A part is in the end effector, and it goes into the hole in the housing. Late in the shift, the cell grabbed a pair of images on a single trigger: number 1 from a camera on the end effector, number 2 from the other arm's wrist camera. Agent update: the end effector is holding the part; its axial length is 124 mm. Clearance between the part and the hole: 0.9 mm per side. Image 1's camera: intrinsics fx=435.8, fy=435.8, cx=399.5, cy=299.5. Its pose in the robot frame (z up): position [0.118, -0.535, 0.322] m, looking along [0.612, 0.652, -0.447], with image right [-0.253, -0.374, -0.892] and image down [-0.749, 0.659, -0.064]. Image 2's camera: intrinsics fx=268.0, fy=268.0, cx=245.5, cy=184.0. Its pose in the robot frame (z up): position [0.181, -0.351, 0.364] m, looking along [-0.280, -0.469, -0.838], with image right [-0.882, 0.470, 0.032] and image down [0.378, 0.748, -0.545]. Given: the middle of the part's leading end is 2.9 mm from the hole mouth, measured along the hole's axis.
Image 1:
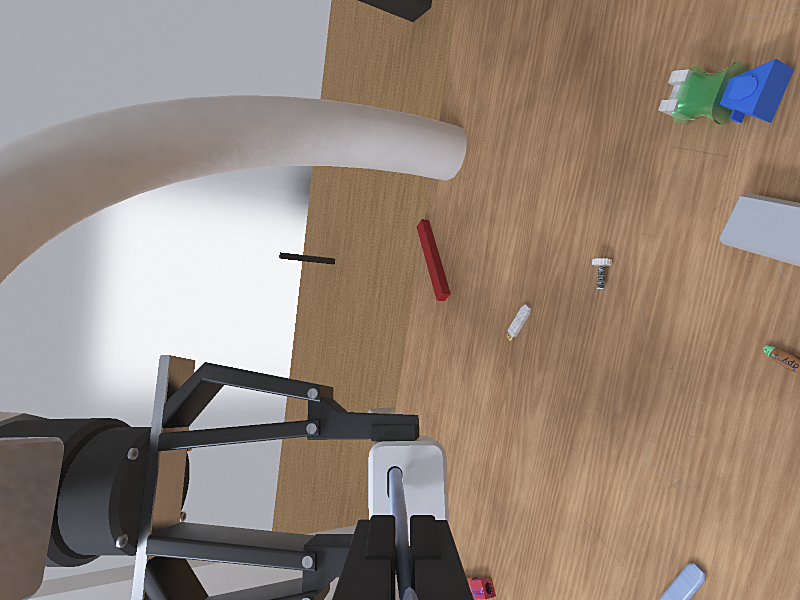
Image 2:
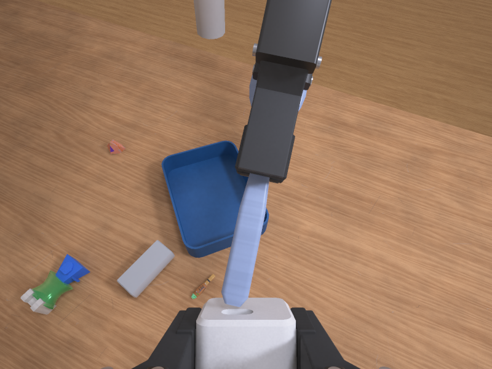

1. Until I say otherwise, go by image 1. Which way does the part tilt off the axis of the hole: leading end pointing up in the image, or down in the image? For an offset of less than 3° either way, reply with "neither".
Up
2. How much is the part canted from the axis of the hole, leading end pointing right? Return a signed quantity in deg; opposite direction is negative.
-1.8
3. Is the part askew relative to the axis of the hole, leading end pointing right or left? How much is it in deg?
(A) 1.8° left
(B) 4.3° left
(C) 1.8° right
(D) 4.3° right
A
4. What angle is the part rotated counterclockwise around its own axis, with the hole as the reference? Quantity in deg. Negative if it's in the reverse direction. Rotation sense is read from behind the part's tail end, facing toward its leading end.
-0.9
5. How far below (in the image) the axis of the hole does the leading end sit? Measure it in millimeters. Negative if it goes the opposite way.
-2.0
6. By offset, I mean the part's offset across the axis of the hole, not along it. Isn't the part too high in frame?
Yes
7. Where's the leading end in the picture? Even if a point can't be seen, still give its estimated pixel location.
(395, 479)
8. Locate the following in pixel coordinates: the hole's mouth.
(394, 483)
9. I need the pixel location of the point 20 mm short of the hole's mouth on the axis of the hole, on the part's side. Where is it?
(395, 492)
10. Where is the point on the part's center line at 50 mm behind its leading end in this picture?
(400, 541)
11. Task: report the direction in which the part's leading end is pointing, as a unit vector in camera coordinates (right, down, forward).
[-0.04, 0.04, 1.00]
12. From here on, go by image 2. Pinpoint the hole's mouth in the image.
(237, 311)
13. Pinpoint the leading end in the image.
(232, 304)
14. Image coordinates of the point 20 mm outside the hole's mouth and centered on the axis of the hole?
(237, 263)
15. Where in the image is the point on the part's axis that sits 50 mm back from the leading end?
(256, 191)
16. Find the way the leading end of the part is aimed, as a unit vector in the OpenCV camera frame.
[-0.21, 0.97, -0.15]
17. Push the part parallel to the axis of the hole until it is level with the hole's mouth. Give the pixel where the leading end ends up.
(232, 311)
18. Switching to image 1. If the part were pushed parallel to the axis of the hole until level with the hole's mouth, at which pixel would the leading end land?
(395, 478)
